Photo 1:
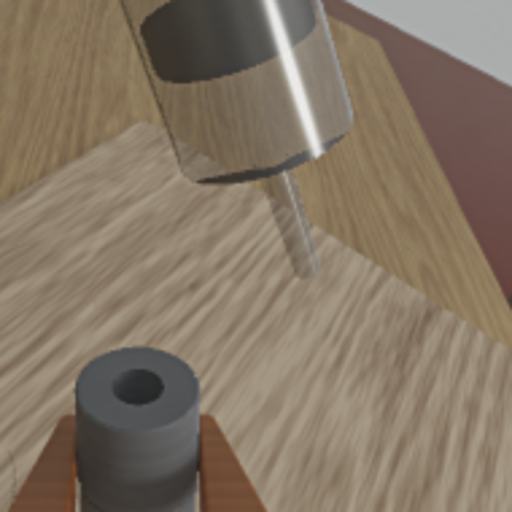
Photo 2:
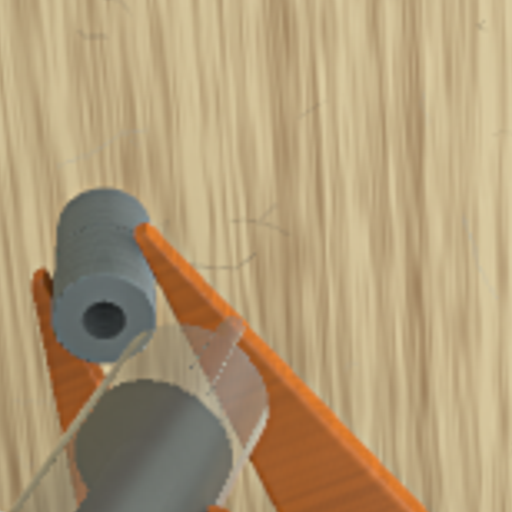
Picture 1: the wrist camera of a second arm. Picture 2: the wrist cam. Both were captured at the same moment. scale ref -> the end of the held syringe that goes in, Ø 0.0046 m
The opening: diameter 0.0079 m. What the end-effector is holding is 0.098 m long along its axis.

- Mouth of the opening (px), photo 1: (137, 386)
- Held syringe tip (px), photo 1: (308, 271)
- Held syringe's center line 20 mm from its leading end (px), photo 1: (266, 145)
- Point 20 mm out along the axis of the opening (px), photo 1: (137, 281)
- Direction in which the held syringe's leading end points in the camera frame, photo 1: [0.34, 0.84, 0.42]
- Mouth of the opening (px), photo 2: (104, 320)
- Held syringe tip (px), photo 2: (233, 325)
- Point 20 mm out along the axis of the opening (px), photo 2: (104, 382)
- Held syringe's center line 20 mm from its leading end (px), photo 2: (193, 390)
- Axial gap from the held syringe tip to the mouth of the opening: 21.0 mm
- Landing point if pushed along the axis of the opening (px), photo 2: (223, 263)
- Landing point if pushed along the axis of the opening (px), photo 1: (295, 381)

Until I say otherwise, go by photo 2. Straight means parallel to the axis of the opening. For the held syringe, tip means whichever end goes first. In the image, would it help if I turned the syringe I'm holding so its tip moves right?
No

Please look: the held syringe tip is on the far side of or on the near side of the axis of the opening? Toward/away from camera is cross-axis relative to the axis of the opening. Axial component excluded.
Near side

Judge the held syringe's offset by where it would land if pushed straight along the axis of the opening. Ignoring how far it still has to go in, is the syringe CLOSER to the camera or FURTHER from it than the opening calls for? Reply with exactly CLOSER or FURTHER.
CLOSER
